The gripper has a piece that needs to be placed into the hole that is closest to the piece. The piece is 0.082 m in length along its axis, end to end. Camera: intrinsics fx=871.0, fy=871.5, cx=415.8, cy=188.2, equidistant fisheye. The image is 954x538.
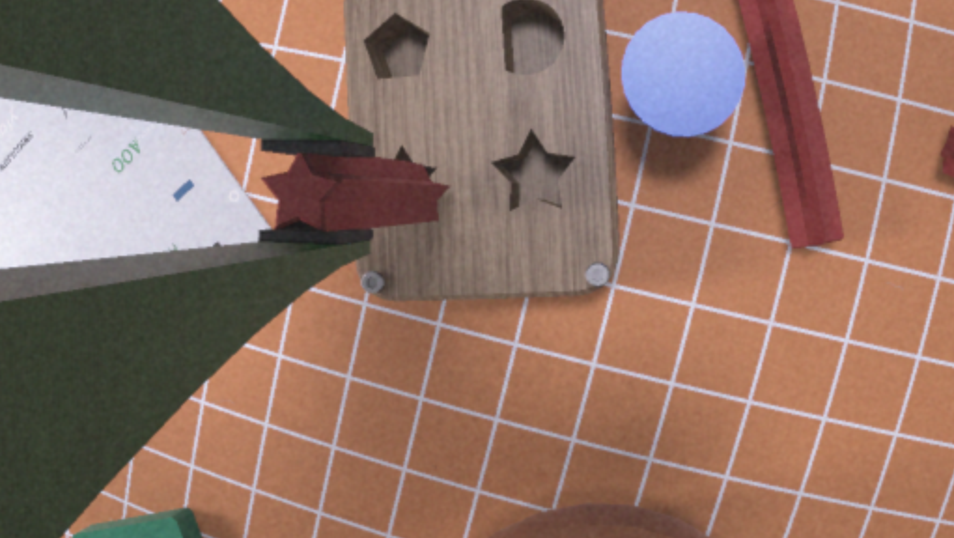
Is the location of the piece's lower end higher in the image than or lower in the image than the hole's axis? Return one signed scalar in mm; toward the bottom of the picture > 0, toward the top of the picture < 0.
3.7

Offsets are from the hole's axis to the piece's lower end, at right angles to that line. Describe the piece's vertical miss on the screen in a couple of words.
Too far down

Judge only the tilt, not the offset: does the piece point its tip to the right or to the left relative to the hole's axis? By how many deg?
0.0 deg

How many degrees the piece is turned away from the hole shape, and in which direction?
4.5° clockwise
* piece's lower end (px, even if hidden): (422, 195)
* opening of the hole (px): (403, 181)
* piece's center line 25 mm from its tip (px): (395, 194)
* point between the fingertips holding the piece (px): (337, 192)
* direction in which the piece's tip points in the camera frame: [0.25, 0.01, 0.97]
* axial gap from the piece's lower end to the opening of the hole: 8.3 mm
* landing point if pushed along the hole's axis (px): (429, 195)
